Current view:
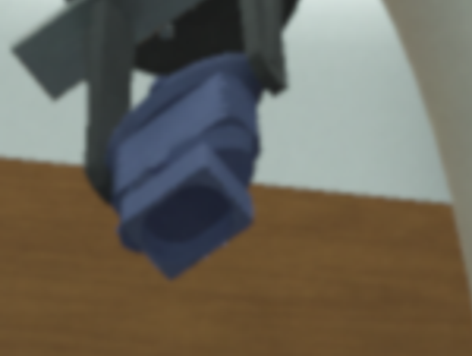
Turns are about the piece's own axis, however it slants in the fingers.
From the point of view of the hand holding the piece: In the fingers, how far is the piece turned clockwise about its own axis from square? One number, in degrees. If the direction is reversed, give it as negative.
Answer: 2
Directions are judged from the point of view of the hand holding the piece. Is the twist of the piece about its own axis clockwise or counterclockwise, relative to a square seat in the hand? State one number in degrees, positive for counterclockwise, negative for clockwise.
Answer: -2
